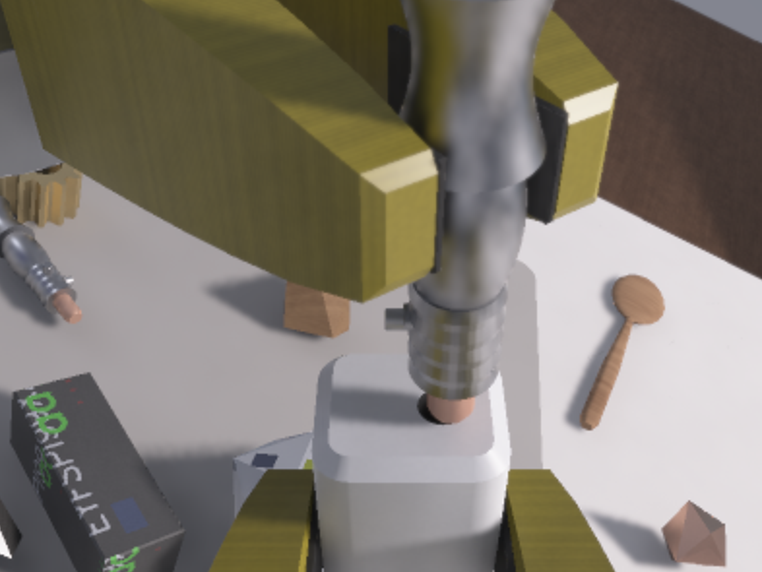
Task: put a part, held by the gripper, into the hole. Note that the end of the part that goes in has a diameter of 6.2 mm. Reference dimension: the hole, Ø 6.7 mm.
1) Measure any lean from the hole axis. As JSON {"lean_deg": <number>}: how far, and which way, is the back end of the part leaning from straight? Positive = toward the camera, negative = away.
{"lean_deg": 5}
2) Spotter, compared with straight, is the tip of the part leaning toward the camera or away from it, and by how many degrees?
Away from the camera, 5°
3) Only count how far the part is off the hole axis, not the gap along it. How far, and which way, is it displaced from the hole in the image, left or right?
1.1 mm right
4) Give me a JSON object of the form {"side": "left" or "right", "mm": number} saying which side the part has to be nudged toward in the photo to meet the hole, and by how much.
{"side": "left", "mm": 1.1}
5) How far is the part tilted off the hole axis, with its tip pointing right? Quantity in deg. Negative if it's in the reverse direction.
0
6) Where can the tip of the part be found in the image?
(450, 410)
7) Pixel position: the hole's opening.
(442, 406)
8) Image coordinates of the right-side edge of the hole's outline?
(467, 407)
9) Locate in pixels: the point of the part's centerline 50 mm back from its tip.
(472, 61)
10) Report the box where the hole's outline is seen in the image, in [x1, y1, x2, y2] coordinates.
[417, 388, 467, 424]
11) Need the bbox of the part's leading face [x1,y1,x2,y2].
[433, 396, 467, 423]
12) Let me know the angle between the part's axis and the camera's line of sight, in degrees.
37°
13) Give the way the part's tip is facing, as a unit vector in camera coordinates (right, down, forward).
[0.01, 0.65, 0.76]
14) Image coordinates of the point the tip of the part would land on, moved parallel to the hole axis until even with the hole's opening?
(450, 412)
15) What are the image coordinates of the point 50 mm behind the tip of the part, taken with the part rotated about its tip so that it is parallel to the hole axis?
(475, 36)
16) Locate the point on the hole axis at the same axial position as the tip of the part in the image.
(442, 403)
